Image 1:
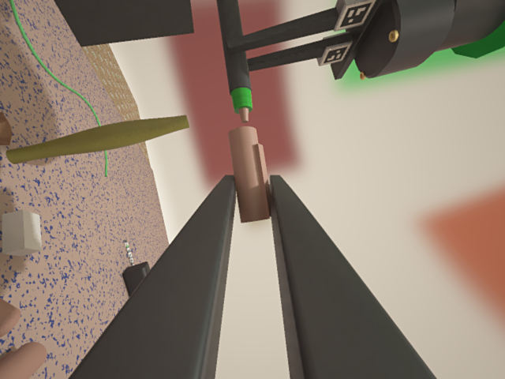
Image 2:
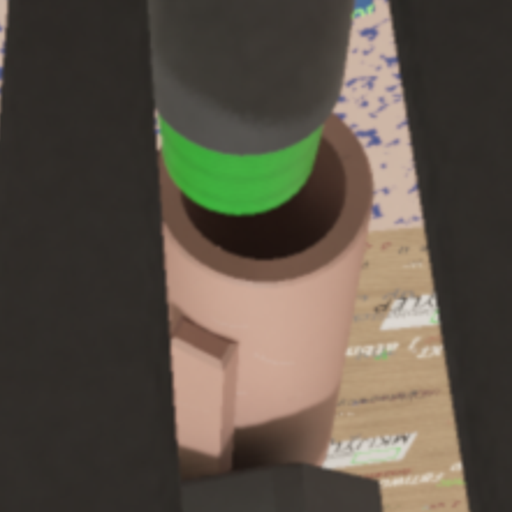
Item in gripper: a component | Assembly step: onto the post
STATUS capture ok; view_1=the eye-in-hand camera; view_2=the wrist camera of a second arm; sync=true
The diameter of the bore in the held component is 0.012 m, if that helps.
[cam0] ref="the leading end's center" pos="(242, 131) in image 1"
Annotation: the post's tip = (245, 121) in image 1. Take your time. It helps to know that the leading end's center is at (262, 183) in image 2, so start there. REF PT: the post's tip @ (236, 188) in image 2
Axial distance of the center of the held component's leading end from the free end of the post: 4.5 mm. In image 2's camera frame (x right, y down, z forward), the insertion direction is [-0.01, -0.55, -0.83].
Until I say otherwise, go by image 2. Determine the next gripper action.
Shift the component 1.8 mm to the left and 2.8 mm nearer to the camera. Then push it straight on.

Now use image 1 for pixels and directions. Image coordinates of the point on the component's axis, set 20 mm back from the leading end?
(247, 166)

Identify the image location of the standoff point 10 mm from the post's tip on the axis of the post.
(247, 139)

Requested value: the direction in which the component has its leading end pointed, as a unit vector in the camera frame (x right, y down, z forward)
[-0.15, -0.98, 0.11]

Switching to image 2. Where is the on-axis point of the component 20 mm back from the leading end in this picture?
(254, 294)

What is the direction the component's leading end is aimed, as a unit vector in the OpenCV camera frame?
[-0.01, -0.56, -0.83]

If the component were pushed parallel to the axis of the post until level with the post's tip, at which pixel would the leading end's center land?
(265, 154)

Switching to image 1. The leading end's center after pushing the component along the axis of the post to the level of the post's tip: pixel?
(240, 124)
